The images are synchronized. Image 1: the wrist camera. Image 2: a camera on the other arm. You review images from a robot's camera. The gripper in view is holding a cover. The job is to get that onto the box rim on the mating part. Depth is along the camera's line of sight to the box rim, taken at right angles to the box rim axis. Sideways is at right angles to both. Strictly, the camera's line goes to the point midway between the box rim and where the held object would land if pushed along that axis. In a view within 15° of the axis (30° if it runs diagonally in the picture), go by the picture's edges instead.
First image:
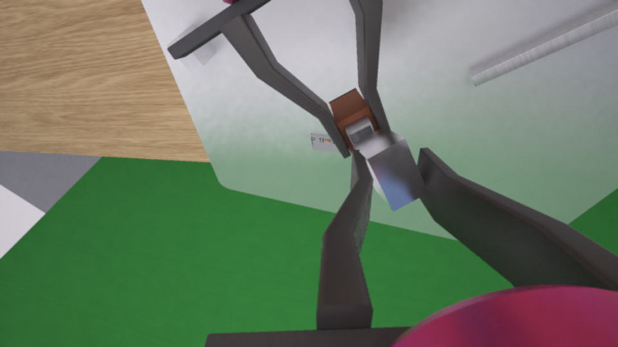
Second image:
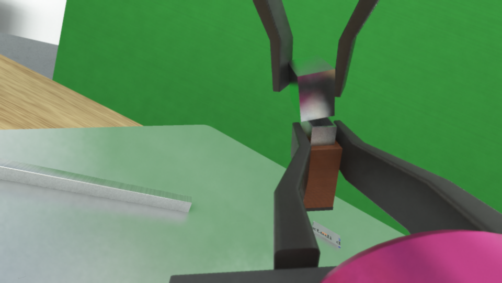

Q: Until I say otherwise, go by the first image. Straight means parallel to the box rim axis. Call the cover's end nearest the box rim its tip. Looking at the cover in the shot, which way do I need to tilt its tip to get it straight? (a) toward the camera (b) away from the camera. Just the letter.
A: a

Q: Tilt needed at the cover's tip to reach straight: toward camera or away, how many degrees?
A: Toward, 5°

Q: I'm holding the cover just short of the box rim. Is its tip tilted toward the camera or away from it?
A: Away from the camera.

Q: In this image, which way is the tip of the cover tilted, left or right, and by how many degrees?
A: Left, 9 degrees

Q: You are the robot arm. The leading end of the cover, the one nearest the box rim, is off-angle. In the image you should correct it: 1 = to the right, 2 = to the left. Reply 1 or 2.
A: 1

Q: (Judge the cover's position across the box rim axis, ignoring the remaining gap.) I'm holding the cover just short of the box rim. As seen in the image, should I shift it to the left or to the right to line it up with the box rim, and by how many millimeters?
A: To the left, 2 mm

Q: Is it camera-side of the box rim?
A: No.

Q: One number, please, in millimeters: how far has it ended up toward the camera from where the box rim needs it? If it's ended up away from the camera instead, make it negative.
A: -8 mm

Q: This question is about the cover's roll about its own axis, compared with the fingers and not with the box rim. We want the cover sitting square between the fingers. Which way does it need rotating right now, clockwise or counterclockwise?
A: It needs rotating clockwise, by 28°.

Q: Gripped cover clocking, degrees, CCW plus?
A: +28°
